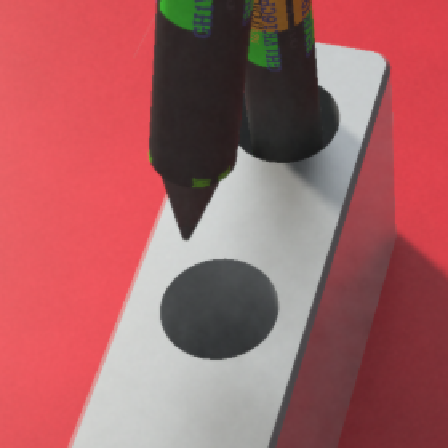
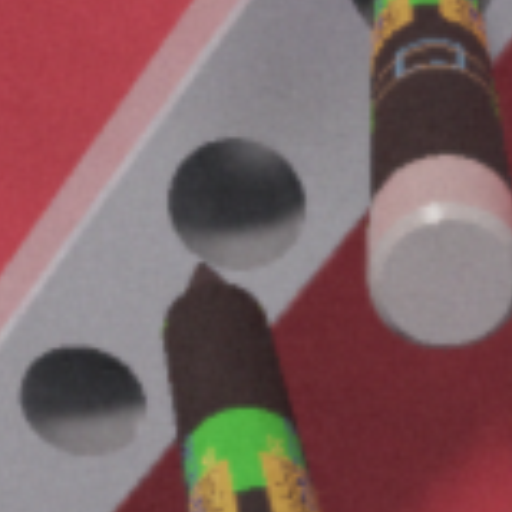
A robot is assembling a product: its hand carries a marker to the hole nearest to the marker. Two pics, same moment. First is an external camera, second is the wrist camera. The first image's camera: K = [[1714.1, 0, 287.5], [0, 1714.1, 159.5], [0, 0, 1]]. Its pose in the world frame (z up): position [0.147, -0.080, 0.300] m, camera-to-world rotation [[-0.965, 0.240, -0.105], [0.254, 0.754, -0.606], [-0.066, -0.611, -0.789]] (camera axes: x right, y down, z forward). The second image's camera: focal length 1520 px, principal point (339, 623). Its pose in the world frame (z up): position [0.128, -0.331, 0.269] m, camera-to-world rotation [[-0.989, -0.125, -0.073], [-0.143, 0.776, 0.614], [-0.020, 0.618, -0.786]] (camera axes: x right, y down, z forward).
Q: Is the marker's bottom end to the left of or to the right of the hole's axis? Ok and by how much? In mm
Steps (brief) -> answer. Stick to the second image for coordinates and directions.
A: Leading end at (201, 266), hole at (237, 206)
Gap along the axis ≈ 21.8 mm
Pushed straight in, it lands at (215, 201)
Its miss has a component of 22.0 px to the left
Scale that way ≈ 6.89 px/mm
Offset = 22.0 / 6.89 = 3.2 mm
Answer: 3.2 mm left
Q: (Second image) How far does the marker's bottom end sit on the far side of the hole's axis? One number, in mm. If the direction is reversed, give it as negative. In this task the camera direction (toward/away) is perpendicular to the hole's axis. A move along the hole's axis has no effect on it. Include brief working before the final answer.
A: The second image: leading end at (201, 266), hole at (237, 206)
The first image: leading end at (186, 237), hole at (219, 308)
Let g be the gap along the axis, d the offset away from the second image's camera, and s the offset to the right in the second image
s ≈ -3.2 mm
In the second image it looks 8.6 mm out along the axis: 0.4 g + 0.92 d + 0.02 s = 8.6
In the first image it looks 12.0 mm out along the axis: 0.55 g - 0.83 d = 12.0
Solving: g = 21.8 mm, d = 0.0 mm
Answer: 0.0
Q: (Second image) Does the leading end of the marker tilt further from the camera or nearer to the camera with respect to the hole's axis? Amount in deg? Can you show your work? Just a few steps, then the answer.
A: If it were straight, the marker would be seen about 26° from end-on
It's seen about 24° from end-on
Its tail end leans 26 - 24 = 2° nearer to the camera, so its leading end points further from the camera
Answer: 2° further
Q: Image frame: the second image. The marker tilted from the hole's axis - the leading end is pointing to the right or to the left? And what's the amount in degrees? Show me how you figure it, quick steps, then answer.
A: Leading end at (201, 266)
50 mm back along its center line: (242, 456)
If it were straight, that would be at (159, 464)
The difference has a component of 79.1 px to the right
At about 9.21 px/mm, that's 79.1 / 9.21 = 8.6 mm
Its tail end leans asin(8.6 / 50) = 10° that way, so its leading end points to the left
Answer: 10° left
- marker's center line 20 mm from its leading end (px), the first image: (192, 152)
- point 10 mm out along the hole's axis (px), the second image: (231, 234)
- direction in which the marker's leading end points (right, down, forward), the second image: [-0.16, -0.60, 0.78]
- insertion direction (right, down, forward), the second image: [0.02, -0.62, 0.79]
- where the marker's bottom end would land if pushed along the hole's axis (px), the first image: (200, 311)
